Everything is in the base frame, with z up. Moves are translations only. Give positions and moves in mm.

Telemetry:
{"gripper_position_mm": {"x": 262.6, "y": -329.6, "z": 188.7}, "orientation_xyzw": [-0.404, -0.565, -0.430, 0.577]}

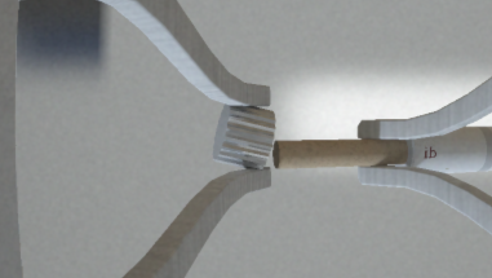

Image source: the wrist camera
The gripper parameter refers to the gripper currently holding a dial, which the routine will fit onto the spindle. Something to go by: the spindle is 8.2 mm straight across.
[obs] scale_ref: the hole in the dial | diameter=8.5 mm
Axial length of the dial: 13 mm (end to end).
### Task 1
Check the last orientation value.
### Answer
[-0.404, -0.565, -0.430, 0.577]

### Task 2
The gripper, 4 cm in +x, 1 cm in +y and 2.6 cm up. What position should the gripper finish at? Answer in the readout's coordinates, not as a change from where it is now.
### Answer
{"x": 302.6, "y": -319.6, "z": 214.7}
